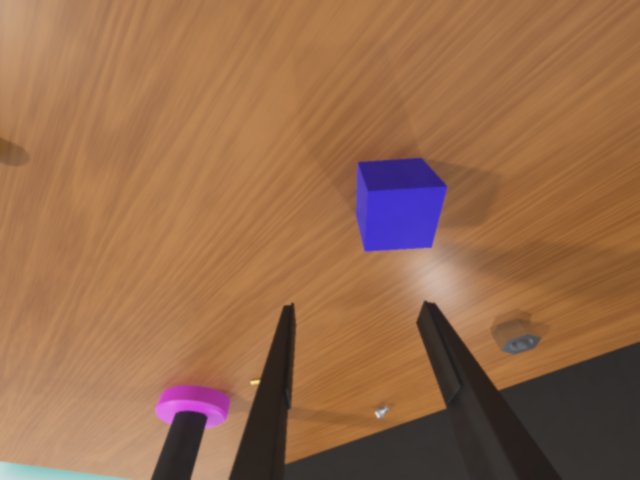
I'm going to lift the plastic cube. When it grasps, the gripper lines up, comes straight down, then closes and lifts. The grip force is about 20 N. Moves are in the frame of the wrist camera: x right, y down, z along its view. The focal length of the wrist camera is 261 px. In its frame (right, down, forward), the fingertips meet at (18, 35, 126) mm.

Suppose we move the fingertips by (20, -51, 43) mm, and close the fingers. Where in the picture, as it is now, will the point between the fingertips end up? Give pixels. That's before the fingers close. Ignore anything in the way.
(379, 216)

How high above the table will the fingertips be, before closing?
10 mm

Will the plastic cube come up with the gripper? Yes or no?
Yes

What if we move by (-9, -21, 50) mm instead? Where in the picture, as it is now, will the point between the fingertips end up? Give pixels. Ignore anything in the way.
(333, 260)

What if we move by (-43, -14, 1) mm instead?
(269, 283)

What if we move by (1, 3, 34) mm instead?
(351, 301)

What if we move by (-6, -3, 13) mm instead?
(343, 301)
